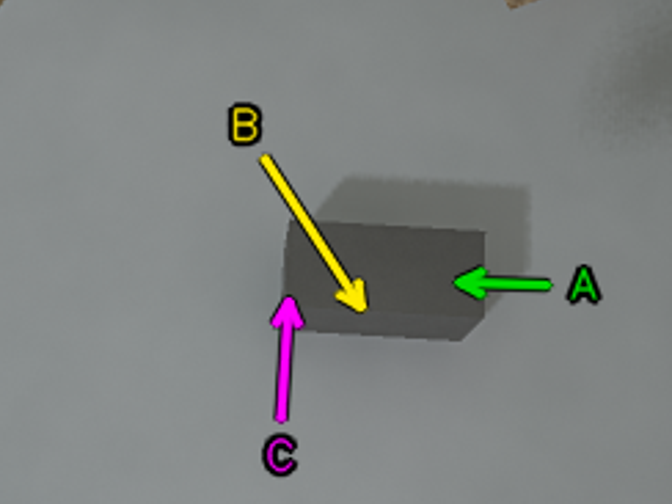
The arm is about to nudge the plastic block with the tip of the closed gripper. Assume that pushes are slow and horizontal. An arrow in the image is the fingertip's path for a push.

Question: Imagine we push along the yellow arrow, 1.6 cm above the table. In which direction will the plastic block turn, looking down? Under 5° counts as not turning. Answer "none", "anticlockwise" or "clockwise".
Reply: anticlockwise
